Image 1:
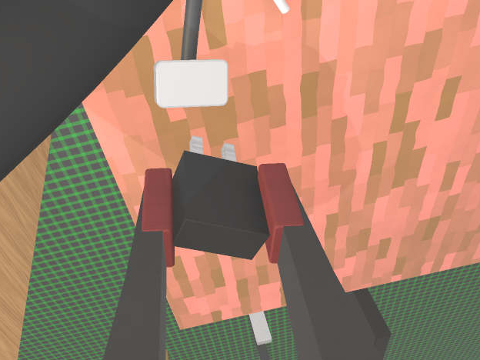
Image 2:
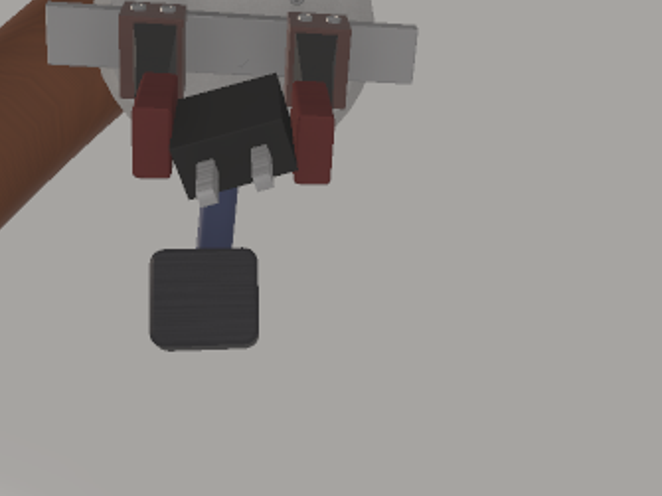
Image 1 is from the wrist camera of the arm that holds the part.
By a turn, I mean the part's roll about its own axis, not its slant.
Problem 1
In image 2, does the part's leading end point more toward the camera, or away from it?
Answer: toward
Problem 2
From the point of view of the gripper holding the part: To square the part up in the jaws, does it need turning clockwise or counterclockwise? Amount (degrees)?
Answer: counterclockwise, 19 deg
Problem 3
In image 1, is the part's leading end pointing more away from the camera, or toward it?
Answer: away
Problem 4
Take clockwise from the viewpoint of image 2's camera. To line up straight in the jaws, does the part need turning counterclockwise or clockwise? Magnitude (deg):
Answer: clockwise, 19 deg
